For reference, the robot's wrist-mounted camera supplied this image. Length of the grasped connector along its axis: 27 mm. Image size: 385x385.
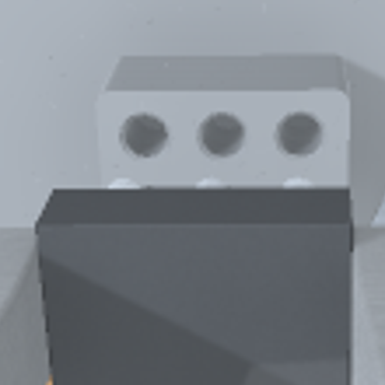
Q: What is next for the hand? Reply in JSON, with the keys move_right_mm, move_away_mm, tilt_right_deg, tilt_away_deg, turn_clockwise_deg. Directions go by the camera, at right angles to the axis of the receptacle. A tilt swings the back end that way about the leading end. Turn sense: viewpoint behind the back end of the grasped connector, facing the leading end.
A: {"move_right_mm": 0.3, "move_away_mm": -0.3, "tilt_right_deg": 0, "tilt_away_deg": 0, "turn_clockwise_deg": 0}
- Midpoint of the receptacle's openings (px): x=224, y=174
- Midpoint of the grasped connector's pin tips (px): x=212, y=234
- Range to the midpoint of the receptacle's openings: 19.8 cm
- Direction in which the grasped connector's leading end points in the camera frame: [0.01, -0.43, 0.90]
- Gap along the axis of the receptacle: 23.6 mm
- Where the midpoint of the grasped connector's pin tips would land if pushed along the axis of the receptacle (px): x=222, y=175
